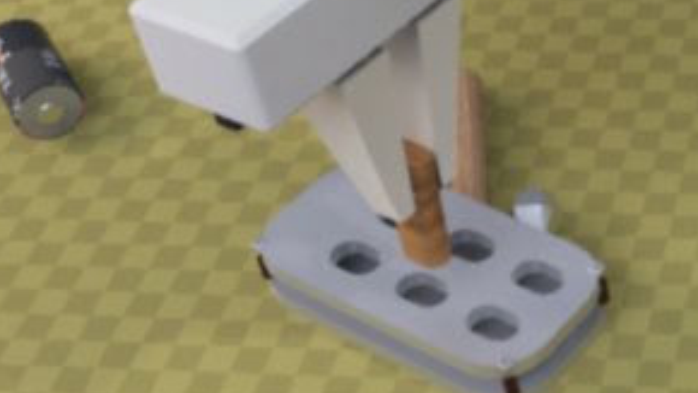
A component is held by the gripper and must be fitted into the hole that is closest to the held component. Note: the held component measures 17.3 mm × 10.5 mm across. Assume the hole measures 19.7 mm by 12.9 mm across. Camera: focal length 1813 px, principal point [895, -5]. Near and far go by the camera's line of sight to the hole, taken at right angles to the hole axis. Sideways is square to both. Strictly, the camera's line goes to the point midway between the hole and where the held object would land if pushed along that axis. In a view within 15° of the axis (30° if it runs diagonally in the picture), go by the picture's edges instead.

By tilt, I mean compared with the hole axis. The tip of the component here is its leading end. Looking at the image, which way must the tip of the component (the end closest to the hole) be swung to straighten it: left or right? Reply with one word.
right
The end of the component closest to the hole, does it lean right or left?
It leans left.
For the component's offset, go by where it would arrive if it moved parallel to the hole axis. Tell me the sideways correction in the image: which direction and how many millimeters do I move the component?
Left, 4.1 mm
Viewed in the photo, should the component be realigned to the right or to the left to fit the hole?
Left
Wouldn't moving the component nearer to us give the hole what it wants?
No
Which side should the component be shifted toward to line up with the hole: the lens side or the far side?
the far side
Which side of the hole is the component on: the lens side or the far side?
the lens side
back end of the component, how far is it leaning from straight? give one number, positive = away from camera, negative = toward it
+3°
